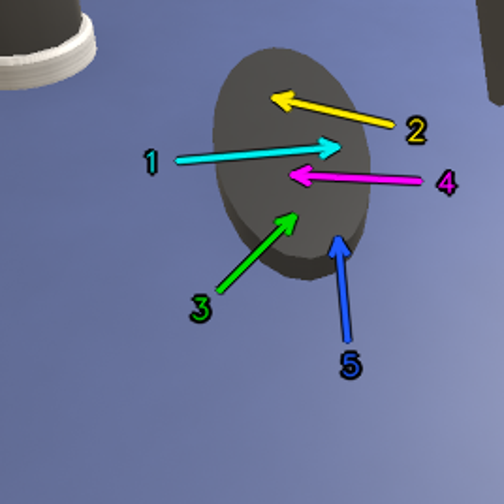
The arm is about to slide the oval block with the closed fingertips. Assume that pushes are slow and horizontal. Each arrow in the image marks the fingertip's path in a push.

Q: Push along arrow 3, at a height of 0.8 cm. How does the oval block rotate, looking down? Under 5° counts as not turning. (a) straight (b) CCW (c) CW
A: b
